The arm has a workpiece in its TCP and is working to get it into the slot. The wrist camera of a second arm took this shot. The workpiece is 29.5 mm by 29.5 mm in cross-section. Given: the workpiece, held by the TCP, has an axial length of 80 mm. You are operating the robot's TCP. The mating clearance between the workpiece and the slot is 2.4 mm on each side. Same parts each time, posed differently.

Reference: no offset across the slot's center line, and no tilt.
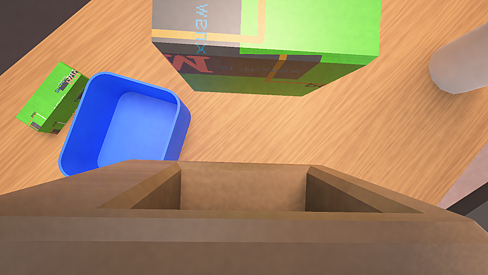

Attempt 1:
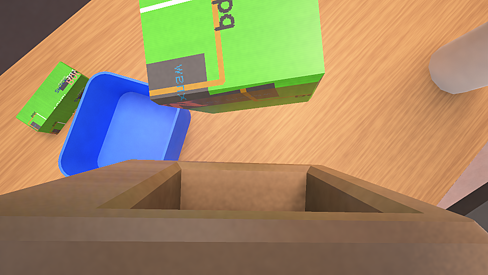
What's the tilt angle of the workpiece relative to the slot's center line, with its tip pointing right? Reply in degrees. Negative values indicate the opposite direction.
8
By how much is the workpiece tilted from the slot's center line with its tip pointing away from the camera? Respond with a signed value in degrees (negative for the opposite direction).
0
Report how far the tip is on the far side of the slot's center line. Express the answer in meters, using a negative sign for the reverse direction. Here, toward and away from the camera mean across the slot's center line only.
0.0071
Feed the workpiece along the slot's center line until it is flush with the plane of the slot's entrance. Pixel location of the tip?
(245, 170)
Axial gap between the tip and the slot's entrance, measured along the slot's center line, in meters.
0.0154 m

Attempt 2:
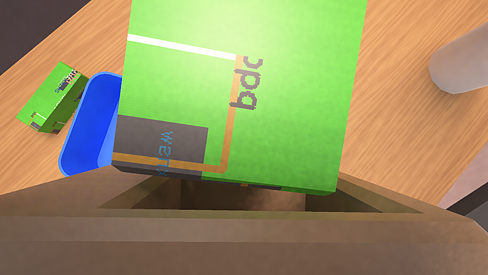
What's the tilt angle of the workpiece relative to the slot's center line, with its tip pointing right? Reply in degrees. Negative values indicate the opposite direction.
-6
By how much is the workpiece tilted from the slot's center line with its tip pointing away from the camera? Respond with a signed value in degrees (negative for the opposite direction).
1
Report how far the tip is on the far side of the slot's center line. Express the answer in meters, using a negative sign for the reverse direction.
0.0001
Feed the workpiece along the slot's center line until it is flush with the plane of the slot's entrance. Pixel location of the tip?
(224, 176)
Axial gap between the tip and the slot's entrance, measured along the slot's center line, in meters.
0.0021 m

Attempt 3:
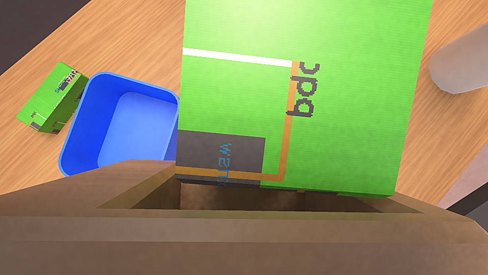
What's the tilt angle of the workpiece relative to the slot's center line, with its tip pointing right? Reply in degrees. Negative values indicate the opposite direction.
-4
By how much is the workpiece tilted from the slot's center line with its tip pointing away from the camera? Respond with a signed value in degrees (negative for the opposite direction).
6
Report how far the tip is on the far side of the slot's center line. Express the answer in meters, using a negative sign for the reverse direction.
0.0006
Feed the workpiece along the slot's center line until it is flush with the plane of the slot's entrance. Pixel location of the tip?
(268, 177)
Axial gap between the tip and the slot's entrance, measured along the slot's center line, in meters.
0.0025 m

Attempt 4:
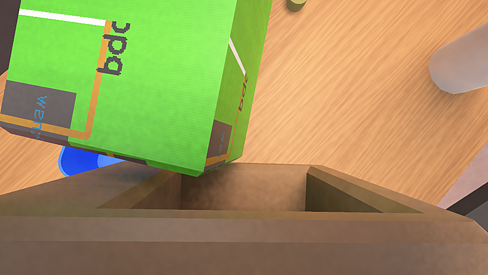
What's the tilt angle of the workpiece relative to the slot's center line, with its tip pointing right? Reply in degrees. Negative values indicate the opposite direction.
-9
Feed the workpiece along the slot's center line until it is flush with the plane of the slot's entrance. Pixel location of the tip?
(153, 174)
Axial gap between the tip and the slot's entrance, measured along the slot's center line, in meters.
0.0047 m

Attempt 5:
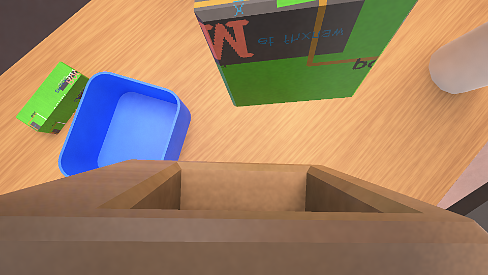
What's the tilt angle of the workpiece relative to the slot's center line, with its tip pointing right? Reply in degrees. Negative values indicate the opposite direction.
6
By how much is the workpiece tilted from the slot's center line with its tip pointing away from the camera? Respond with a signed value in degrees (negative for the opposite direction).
-18
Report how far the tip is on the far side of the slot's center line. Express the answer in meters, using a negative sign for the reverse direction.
-0.0005
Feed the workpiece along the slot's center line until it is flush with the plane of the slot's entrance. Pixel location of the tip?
(292, 180)
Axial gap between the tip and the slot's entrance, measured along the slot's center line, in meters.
0.0208 m

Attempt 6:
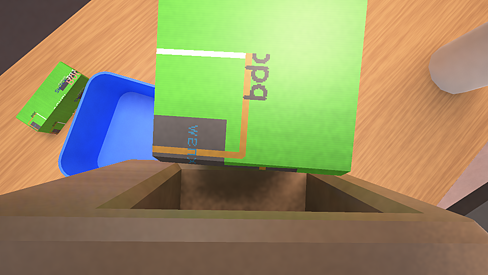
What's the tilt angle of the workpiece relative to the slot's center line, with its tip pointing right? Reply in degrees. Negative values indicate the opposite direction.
-2
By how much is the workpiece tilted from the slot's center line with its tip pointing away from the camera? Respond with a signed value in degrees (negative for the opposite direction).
2
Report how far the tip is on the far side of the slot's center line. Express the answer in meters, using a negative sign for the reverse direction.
0.0041
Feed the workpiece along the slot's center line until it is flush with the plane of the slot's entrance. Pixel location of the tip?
(250, 173)
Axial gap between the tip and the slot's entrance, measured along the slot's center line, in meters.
0.0038 m

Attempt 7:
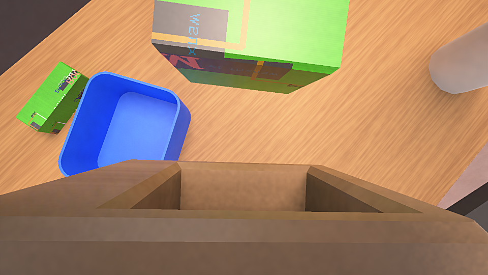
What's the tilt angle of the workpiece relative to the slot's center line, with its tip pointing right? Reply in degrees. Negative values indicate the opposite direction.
-4
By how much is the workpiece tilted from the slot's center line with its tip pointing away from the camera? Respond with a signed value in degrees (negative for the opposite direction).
3
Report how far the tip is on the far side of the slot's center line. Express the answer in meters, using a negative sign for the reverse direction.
0.0058
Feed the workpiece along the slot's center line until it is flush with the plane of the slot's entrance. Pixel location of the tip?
(239, 171)
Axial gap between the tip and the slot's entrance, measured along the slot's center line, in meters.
0.0204 m
